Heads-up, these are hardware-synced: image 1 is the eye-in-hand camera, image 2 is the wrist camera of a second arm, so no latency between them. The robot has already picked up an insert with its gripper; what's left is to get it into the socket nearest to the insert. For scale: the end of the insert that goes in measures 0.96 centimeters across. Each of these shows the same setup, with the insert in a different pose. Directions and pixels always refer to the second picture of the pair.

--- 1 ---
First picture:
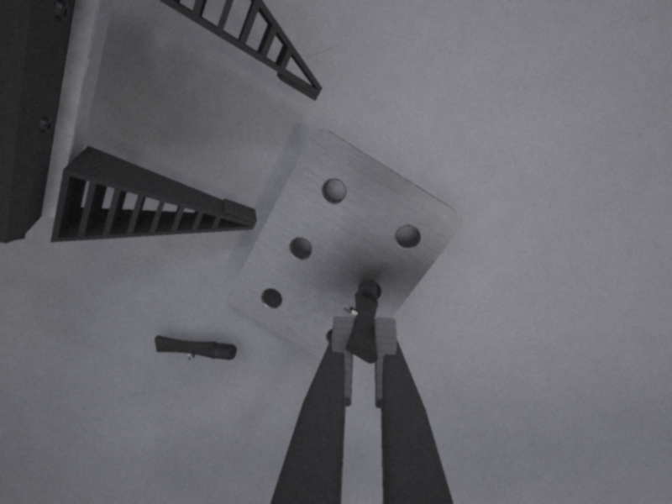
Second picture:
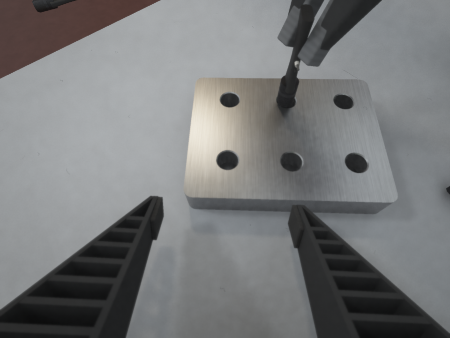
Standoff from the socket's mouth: 0.9 mm

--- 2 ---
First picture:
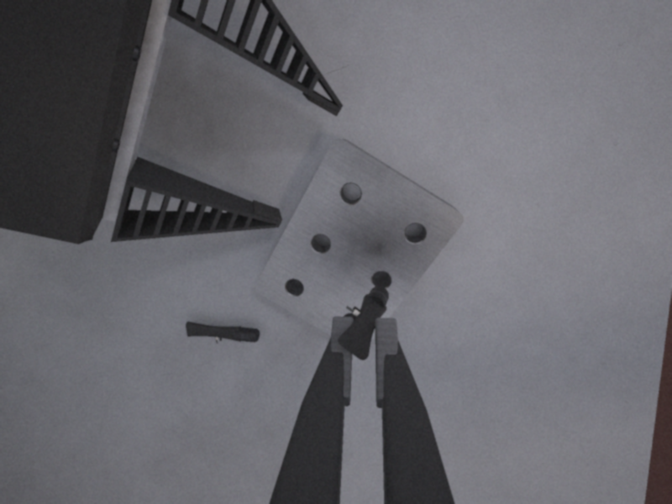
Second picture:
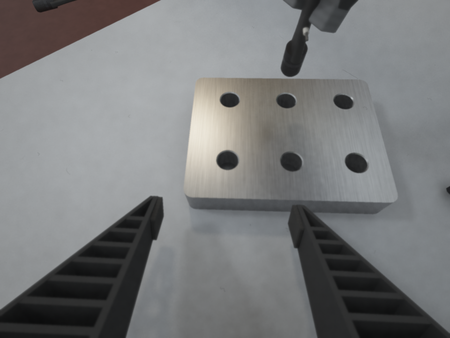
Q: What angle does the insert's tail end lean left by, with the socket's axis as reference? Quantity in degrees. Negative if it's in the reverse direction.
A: -3
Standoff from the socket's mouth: 25.2 mm

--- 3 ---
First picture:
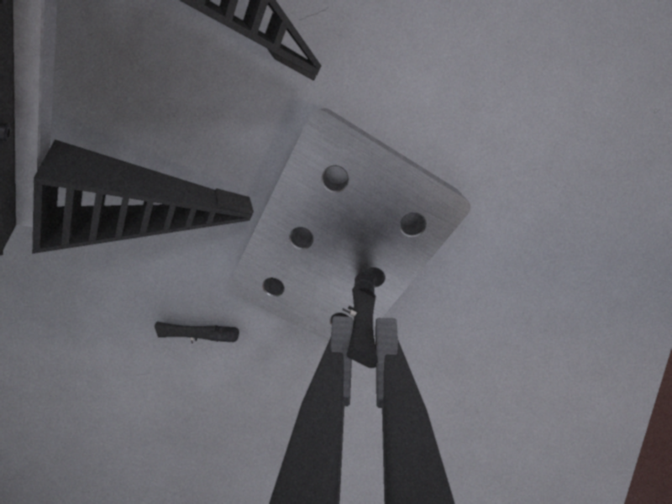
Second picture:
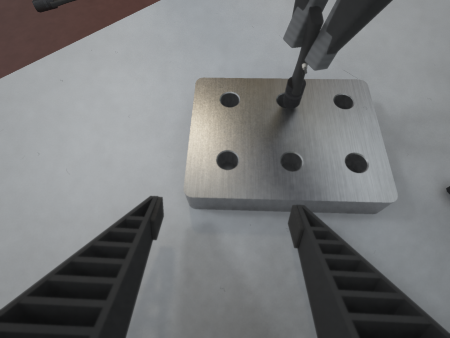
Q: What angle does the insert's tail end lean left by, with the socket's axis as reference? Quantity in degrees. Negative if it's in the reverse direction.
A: 0
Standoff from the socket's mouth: 2.3 mm

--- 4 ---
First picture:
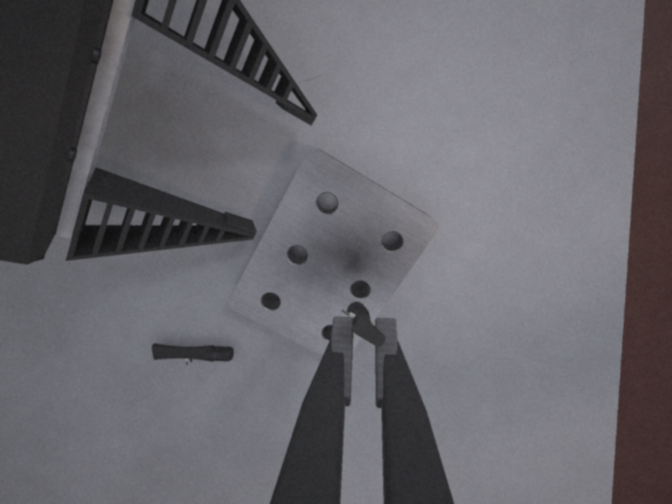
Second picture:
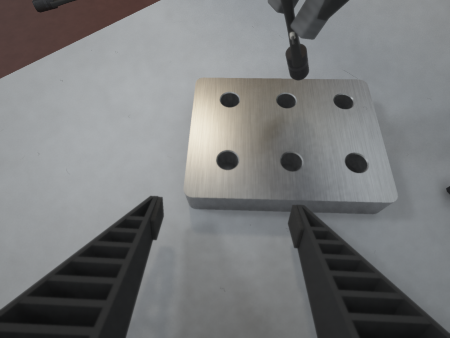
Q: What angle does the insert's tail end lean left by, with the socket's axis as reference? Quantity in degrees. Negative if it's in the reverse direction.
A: 16
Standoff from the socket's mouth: 21.9 mm

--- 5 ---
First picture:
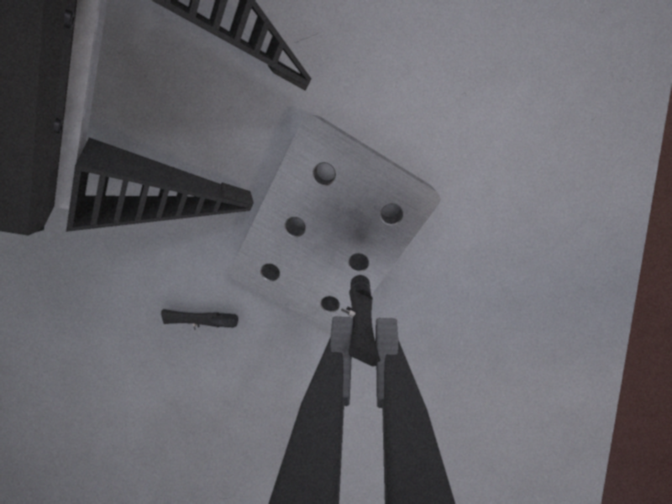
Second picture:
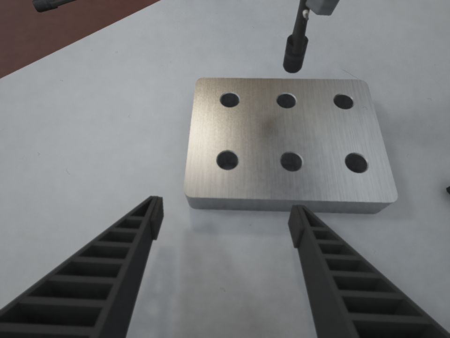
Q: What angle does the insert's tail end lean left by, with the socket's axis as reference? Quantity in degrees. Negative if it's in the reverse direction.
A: 2
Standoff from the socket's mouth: 23.5 mm
